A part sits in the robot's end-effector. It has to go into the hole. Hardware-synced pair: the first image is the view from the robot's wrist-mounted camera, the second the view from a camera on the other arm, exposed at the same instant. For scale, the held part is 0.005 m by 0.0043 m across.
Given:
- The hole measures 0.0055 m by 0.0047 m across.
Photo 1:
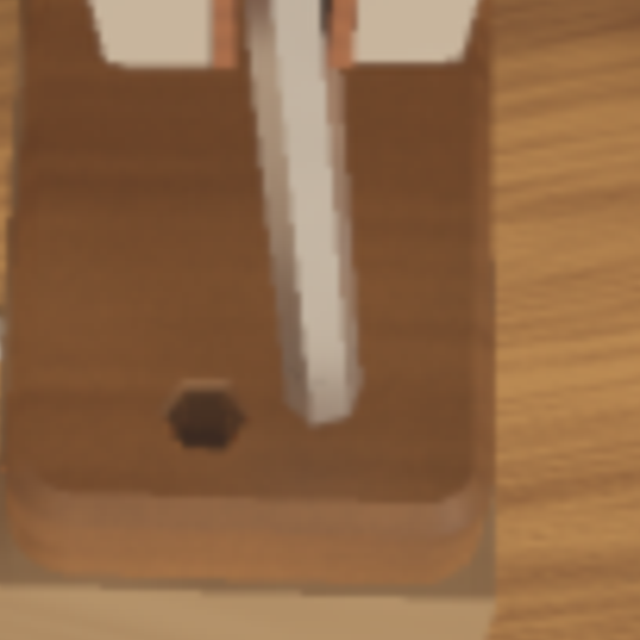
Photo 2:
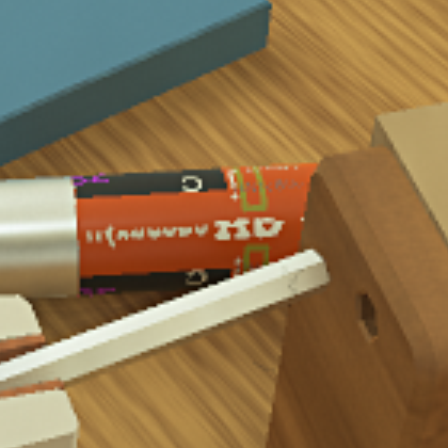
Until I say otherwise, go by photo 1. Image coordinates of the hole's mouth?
[205, 414]
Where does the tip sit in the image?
[323, 397]
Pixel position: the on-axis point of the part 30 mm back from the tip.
[295, 68]
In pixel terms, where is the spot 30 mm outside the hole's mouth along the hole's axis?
[227, 123]
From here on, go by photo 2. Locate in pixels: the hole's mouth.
[366, 316]
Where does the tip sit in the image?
[321, 268]
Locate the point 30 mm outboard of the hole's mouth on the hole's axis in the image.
[98, 369]
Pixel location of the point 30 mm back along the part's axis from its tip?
[73, 361]
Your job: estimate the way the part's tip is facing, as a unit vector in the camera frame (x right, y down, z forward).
[0.93, -0.33, 0.19]
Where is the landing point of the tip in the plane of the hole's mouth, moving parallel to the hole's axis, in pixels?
[339, 265]
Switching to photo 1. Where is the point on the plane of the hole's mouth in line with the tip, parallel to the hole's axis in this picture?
[321, 415]
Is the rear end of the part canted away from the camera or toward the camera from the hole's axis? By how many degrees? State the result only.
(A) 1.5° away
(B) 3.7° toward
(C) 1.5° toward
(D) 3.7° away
D
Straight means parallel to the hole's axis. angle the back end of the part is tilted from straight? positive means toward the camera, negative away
-3.7°
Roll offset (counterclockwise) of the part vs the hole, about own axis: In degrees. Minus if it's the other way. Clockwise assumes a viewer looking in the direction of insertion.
12.6
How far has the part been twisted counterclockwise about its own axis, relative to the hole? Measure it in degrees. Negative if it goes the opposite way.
12.6
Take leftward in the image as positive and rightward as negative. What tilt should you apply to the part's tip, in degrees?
8.2°
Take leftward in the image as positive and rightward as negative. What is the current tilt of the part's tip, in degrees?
-8.2°
